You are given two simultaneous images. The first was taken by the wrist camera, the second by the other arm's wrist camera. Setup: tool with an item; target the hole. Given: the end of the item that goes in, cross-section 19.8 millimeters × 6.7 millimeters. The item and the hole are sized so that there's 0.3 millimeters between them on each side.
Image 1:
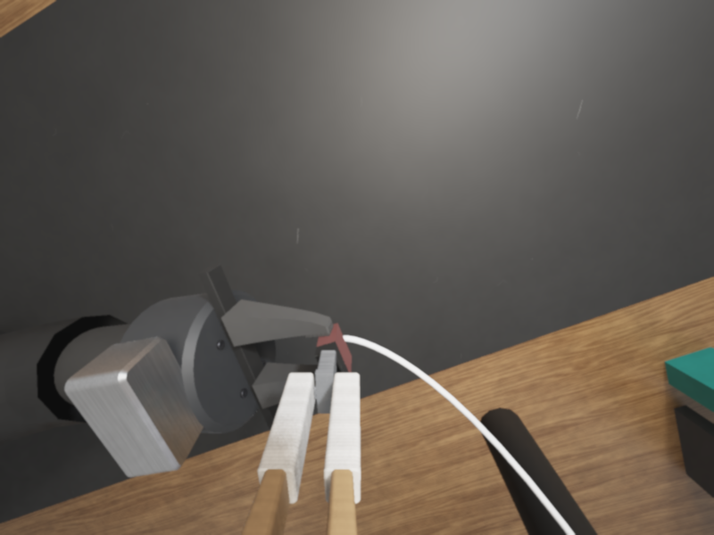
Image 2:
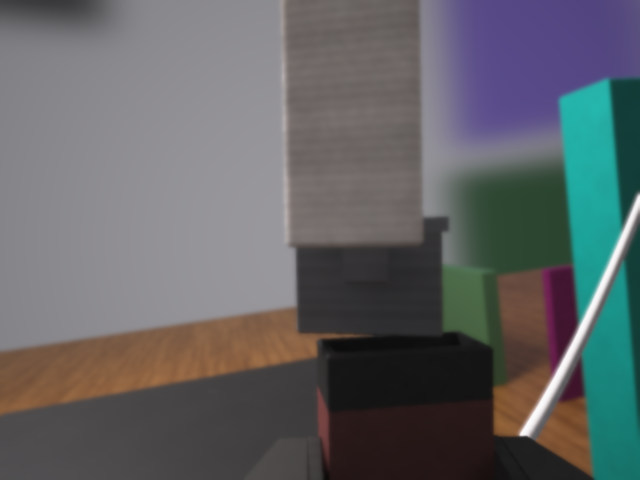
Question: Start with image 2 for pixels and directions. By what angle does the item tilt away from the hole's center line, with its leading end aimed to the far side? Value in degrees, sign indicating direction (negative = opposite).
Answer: 0

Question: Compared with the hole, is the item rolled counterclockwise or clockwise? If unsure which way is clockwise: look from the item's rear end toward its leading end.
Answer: clockwise

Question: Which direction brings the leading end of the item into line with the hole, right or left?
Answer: right

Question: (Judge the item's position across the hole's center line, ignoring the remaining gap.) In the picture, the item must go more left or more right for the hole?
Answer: More right

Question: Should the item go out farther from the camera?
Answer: Yes

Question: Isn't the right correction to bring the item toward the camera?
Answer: No

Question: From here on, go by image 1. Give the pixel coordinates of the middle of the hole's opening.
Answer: (333, 372)

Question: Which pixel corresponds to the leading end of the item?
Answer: (329, 367)

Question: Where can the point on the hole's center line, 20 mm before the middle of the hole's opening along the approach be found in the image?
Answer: (329, 406)

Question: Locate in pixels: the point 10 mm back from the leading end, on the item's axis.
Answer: (326, 383)

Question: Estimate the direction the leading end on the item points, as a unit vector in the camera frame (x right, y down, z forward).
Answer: [0.01, -0.35, 0.94]

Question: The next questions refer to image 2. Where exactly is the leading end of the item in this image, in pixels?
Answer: (369, 329)

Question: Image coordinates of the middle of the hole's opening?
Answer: (400, 341)

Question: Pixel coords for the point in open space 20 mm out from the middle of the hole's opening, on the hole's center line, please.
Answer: (398, 202)

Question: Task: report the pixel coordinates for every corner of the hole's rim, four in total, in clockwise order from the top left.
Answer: (325, 339), (456, 332), (480, 344), (334, 353)

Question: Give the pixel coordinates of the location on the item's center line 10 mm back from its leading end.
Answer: (368, 259)

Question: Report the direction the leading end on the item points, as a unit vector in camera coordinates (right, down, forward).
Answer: [0.02, 1.00, 0.03]

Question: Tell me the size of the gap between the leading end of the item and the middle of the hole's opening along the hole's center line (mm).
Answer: 2.0

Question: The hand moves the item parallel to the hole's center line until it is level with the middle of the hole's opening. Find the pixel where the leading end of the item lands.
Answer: (369, 343)

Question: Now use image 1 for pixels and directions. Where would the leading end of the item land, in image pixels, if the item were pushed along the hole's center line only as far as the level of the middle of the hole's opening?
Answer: (329, 365)
